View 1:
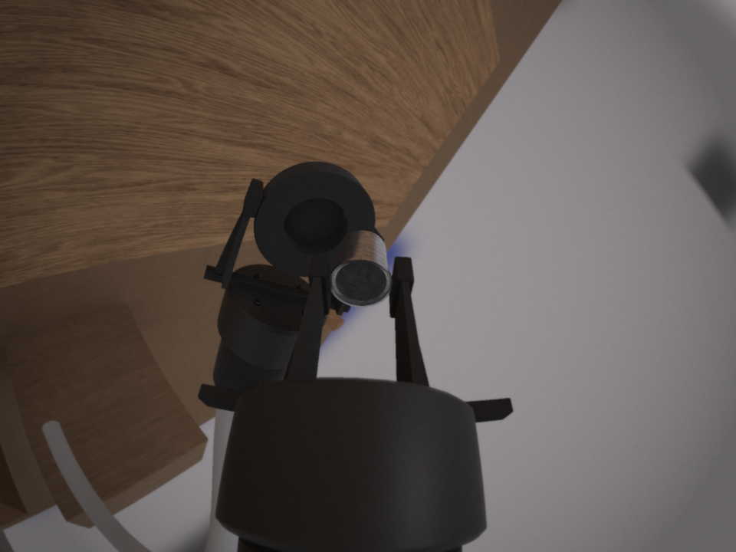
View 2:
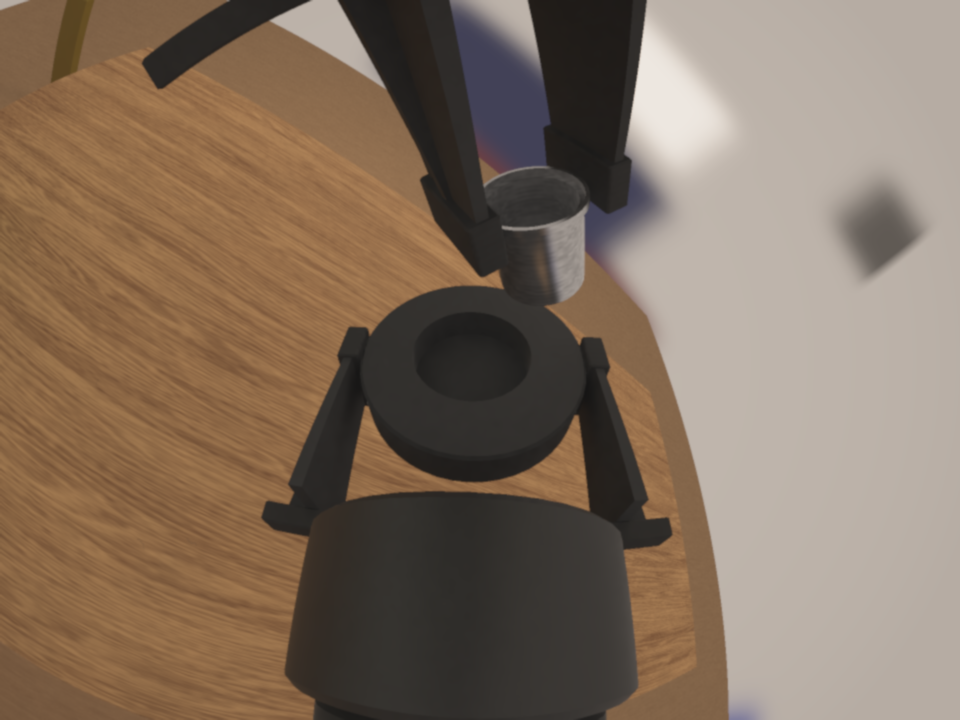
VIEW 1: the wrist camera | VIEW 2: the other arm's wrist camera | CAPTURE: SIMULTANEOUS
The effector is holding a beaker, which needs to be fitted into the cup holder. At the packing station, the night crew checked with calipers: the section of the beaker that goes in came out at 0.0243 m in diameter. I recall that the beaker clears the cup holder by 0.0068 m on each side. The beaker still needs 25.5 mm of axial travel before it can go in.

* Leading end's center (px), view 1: (362, 250)
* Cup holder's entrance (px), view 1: (315, 227)
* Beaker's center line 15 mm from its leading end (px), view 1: (361, 267)
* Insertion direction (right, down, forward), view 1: [-0.28, -0.63, 0.73]
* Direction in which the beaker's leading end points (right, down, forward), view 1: [0.01, -0.64, 0.77]
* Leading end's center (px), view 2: (542, 274)
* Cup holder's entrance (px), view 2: (472, 352)
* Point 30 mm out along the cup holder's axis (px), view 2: (475, 275)
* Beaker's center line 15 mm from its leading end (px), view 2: (536, 234)
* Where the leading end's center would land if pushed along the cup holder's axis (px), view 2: (530, 335)
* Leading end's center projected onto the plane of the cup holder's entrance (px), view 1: (351, 226)
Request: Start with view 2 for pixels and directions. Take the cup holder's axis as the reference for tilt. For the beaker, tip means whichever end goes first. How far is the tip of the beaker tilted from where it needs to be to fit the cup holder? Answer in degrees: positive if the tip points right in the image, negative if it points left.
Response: +14°
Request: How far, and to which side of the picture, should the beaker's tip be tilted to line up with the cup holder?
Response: 14° to the left
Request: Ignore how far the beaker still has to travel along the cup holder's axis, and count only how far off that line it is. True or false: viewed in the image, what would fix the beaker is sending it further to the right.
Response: False
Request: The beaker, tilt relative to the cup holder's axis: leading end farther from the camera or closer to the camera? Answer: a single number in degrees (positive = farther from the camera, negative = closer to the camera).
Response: +10
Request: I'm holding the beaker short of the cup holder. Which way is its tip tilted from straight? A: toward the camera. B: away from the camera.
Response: B
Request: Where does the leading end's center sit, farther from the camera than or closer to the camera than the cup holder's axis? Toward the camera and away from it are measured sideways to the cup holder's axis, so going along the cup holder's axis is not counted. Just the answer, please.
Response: Farther
